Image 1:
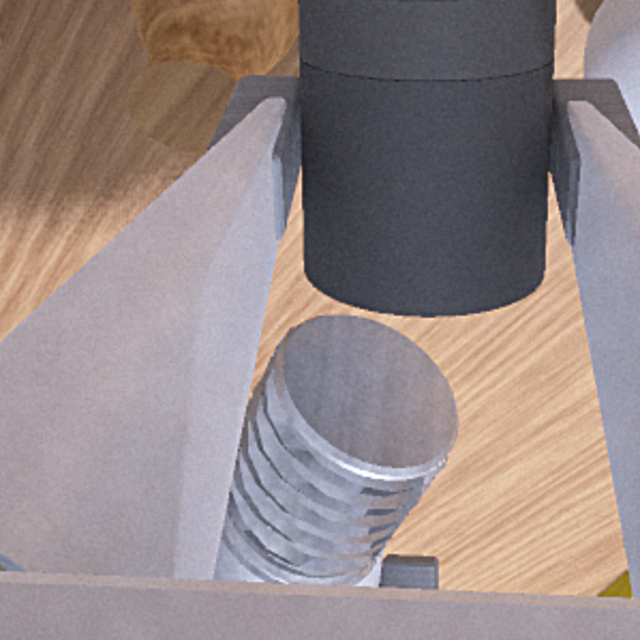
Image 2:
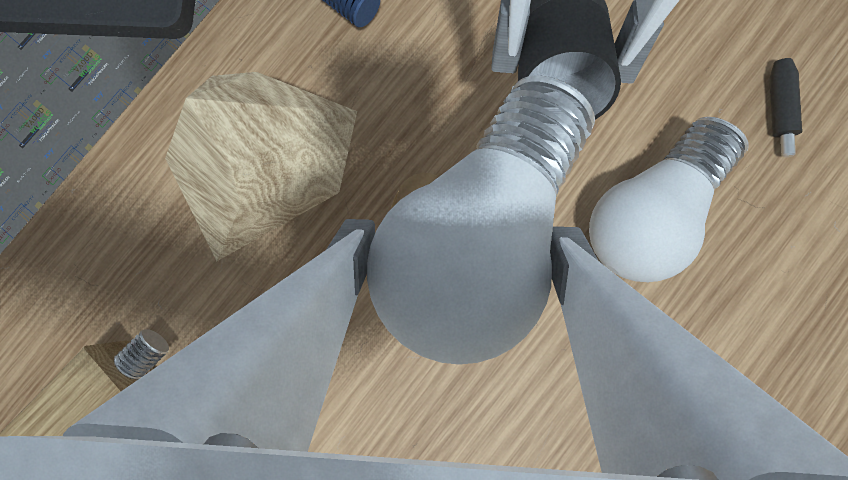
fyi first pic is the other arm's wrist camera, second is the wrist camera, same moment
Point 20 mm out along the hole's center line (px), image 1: [421, 407]
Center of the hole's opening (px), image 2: [568, 91]

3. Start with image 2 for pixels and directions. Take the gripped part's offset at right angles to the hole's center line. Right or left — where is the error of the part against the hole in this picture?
Left

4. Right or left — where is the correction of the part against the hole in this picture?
Right

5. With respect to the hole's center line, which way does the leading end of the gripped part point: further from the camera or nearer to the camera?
Nearer

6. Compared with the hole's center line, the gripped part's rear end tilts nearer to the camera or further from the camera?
Further
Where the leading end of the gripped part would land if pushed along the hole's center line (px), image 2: [551, 75]
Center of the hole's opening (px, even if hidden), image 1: [423, 264]

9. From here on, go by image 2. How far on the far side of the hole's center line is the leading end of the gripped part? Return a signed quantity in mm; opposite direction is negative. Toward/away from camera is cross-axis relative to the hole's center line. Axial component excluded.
-6.7

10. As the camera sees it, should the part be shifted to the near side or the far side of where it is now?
the far side
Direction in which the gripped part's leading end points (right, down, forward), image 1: [0.38, -0.76, -0.52]
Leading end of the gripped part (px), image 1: [371, 386]
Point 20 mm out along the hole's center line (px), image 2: [572, 136]
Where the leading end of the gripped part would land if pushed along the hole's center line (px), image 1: [370, 280]
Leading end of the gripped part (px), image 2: [553, 106]
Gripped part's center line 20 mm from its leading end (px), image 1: [314, 480]
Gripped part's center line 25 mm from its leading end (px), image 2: [512, 177]

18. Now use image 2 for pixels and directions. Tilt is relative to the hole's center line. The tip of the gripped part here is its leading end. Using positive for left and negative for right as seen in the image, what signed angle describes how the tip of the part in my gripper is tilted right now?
-28°

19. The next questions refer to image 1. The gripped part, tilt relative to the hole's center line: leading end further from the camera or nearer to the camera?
Nearer

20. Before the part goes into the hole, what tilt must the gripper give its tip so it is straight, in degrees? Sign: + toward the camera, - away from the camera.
-18°
